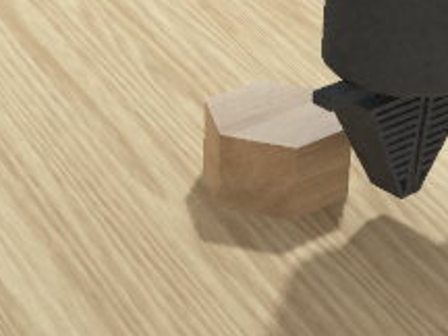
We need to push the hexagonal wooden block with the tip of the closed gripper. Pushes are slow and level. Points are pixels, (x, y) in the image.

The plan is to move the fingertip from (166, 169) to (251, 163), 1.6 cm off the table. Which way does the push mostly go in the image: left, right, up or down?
right

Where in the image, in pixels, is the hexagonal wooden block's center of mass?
(276, 148)

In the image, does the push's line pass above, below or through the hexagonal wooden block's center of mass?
Below it

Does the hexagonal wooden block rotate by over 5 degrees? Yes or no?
Yes
